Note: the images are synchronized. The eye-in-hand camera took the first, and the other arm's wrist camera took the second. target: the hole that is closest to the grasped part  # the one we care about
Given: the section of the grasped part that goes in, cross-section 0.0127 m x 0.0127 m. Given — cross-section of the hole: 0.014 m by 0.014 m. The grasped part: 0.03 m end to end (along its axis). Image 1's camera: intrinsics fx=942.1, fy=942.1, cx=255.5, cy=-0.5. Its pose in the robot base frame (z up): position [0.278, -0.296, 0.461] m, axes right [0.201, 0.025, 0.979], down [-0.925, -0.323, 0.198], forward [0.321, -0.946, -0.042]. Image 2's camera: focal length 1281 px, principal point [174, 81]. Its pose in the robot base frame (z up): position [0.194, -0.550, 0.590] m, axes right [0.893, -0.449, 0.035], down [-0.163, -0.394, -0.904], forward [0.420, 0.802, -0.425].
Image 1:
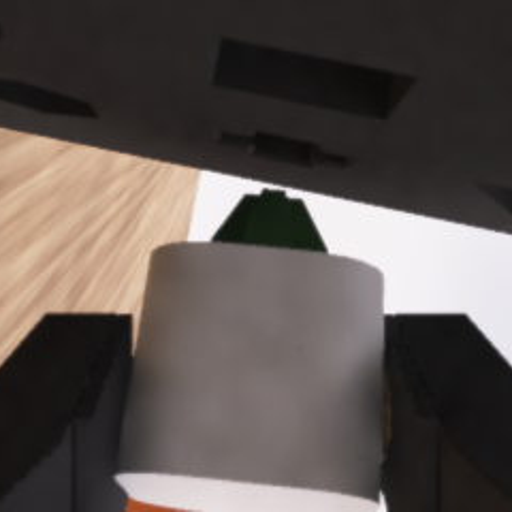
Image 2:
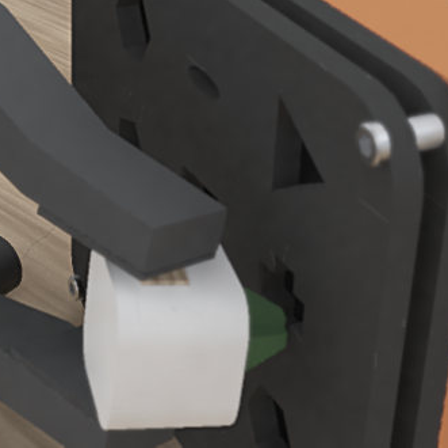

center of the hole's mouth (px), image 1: [283, 150]
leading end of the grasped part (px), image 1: [273, 199]
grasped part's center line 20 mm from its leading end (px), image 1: [256, 386]
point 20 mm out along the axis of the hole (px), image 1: [245, 345]
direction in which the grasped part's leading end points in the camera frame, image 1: [0.09, -0.83, 0.56]
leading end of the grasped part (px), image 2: [280, 329]
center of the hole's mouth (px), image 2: [279, 299]
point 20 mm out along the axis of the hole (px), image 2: [176, 328]
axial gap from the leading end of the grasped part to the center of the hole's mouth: 4.4 mm
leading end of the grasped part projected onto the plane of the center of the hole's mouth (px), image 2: [303, 323]
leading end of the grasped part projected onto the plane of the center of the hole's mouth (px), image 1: [280, 161]

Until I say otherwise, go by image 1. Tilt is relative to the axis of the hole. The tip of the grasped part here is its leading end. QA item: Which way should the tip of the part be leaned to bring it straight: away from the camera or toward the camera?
The tip should be leaned 15° toward the camera.

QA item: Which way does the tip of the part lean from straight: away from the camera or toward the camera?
The tip leans 15° away from the camera.

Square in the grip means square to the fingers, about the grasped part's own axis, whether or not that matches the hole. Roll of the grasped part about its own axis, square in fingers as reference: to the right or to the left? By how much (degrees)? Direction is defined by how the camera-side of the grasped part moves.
1° right

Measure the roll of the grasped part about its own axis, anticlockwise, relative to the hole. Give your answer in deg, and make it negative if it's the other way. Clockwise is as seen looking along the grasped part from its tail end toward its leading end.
3

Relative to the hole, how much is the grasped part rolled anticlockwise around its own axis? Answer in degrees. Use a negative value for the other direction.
3

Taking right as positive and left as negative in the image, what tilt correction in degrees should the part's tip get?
6°

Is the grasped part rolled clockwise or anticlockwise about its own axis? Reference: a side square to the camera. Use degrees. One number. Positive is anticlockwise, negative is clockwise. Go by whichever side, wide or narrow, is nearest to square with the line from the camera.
1

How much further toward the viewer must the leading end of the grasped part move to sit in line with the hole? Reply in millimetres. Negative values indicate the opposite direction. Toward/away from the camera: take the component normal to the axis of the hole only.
7.5

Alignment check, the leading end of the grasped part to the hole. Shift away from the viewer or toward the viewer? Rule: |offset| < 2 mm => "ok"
toward

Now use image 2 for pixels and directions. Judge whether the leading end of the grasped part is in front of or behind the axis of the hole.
in front

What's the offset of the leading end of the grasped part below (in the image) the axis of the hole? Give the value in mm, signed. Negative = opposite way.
4.8
